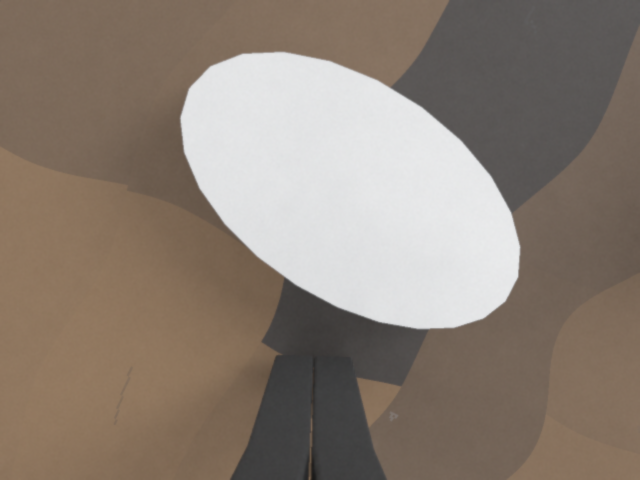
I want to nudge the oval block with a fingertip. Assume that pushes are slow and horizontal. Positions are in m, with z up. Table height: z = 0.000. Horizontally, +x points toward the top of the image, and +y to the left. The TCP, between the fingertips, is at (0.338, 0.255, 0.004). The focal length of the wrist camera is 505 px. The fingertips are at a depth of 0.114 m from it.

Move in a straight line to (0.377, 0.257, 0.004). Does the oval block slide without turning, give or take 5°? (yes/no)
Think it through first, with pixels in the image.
The push goes from (312, 386) to (298, 216).
In the image, it goes mostly up.
The center of mass is at (354, 194).
The push's line passes left of the center of mass.
Pushing up, left of the center of mass, turns it clockwise.
Answer: no

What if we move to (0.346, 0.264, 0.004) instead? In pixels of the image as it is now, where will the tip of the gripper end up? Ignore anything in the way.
(272, 354)

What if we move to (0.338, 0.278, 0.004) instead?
(209, 386)
